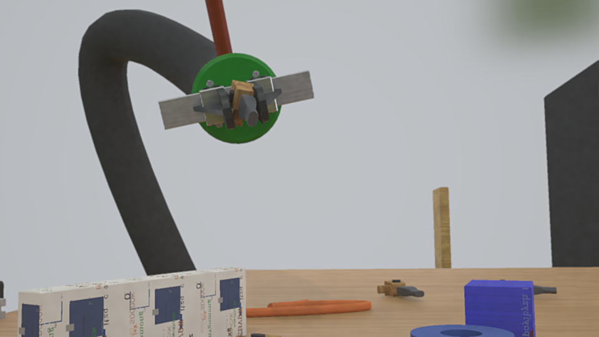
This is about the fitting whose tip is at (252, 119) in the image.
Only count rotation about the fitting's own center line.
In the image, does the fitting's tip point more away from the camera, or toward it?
toward
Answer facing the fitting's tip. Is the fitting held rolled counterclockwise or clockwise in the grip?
clockwise
